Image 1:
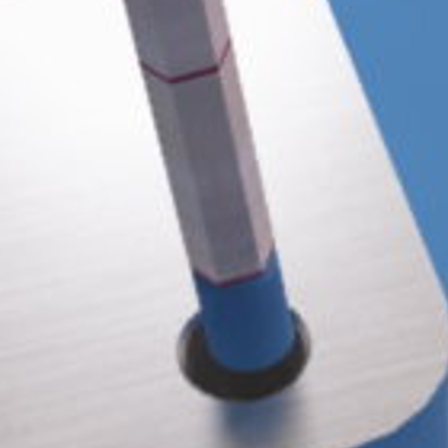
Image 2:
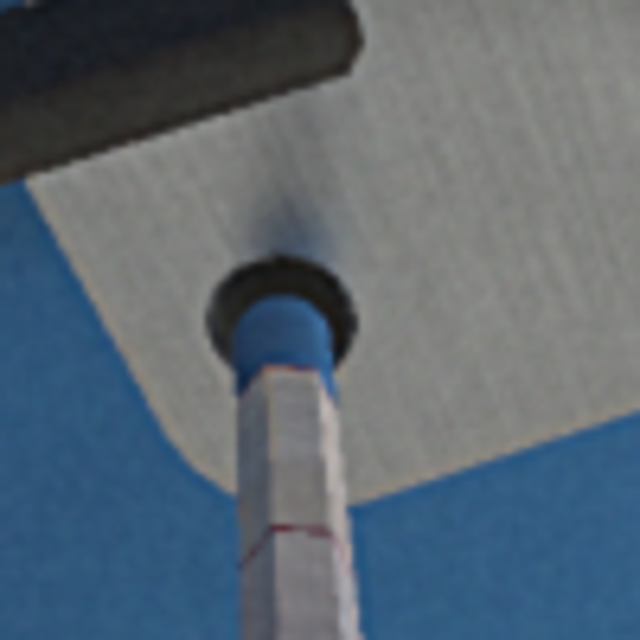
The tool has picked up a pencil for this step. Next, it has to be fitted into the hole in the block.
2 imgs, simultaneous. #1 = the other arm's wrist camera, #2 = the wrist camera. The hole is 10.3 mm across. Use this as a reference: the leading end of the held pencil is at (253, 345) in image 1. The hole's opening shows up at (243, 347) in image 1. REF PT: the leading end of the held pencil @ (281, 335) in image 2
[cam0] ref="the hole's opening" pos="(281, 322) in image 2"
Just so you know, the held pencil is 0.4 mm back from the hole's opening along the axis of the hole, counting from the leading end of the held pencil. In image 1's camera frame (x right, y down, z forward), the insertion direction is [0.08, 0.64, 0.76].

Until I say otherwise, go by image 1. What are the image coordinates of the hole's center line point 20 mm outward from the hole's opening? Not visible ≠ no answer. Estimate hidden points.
(224, 193)
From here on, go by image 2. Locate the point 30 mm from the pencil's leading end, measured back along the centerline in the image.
(294, 542)
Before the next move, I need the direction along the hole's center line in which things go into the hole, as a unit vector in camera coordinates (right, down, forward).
[0.00, -0.69, 0.72]
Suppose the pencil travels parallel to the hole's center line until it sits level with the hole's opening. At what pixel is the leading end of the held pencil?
(281, 332)
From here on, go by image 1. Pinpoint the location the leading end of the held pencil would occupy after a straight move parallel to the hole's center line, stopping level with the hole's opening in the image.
(253, 348)
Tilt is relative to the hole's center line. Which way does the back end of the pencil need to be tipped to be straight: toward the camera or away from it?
The back end needs to be tipped toward the camera.
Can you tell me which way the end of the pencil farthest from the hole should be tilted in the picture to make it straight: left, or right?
Right
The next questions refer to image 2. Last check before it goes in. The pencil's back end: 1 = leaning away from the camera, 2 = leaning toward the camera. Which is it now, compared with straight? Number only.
2
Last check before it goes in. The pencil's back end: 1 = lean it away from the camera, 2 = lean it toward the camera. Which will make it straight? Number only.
1
